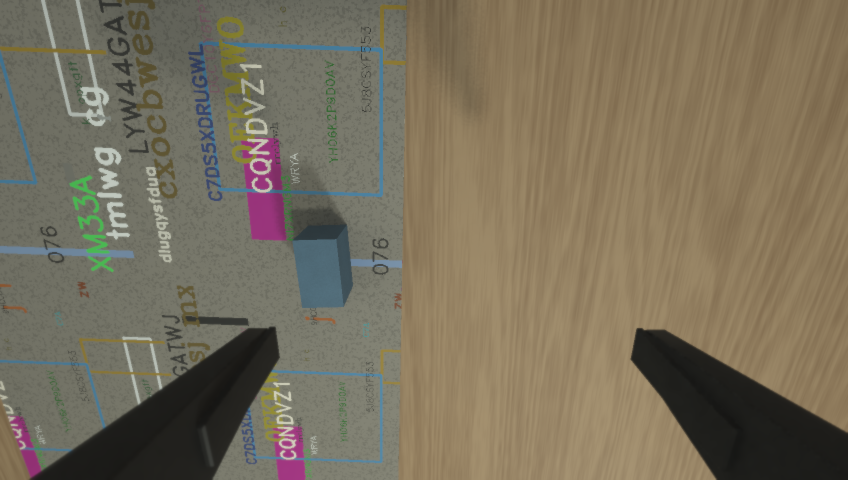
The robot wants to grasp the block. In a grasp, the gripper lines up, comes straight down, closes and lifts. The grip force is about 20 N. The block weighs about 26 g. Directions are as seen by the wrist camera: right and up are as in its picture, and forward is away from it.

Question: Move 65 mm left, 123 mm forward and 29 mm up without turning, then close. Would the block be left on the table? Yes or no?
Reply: No
